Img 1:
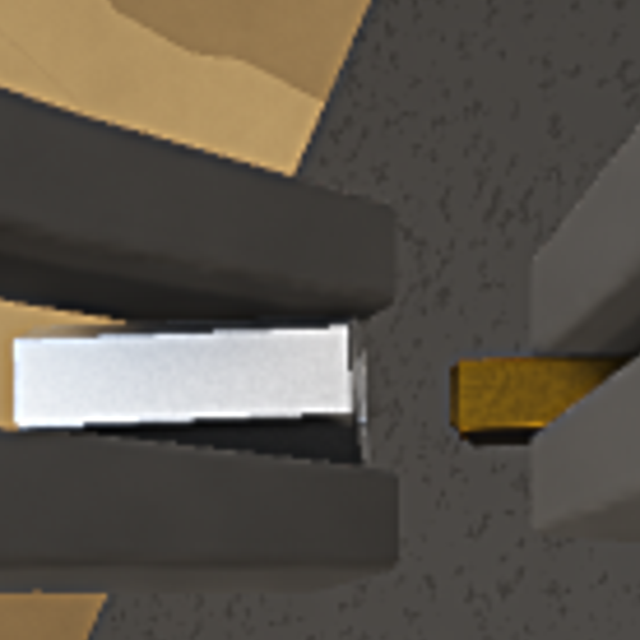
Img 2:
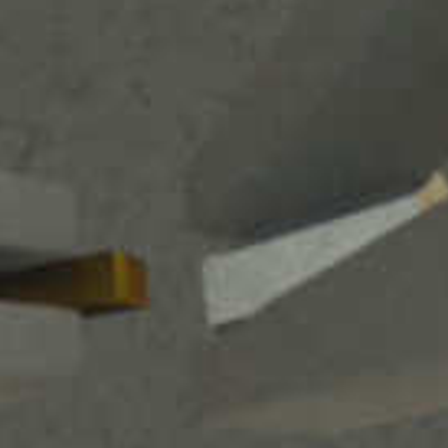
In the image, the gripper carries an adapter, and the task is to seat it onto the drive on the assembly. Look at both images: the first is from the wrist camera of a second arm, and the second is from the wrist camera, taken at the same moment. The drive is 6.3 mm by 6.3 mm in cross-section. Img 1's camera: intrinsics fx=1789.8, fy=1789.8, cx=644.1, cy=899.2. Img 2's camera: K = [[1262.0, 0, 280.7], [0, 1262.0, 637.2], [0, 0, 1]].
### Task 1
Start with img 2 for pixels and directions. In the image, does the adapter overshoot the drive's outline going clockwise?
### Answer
Yes.

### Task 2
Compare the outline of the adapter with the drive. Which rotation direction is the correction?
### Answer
Counterclockwise

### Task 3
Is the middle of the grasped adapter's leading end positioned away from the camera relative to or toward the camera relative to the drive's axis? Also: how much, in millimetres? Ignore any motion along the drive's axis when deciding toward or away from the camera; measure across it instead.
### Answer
away, 5.9 mm

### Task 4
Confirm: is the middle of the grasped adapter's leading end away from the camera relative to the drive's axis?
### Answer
yes

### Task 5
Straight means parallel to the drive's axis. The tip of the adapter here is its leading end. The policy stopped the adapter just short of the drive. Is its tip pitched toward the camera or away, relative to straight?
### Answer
Its tip is pitched away from the camera.

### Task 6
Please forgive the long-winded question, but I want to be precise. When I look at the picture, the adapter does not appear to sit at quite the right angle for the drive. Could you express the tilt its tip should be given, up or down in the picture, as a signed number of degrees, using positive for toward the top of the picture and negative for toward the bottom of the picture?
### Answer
+5°

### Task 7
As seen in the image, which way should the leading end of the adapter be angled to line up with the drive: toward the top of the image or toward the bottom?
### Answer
top
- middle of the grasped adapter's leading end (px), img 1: (361, 394)
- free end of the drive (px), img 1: (455, 403)
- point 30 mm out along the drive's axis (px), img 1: (131, 411)
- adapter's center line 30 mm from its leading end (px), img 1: (39, 407)
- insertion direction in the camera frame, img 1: [1.00, 0.00, -0.09]
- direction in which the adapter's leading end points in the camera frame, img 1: [1.00, -0.05, 0.04]
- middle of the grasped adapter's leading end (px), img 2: (237, 301)
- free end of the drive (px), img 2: (136, 277)
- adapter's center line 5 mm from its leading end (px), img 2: (268, 292)
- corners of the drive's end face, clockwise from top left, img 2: (123, 252), (147, 261), (149, 302), (125, 294)
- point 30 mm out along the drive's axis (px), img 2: (352, 237)
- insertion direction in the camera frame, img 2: [-0.88, 0.02, 0.48]
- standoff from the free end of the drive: 10.4 mm
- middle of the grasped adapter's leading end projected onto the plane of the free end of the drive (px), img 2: (169, 313)
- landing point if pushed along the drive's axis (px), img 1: (470, 391)
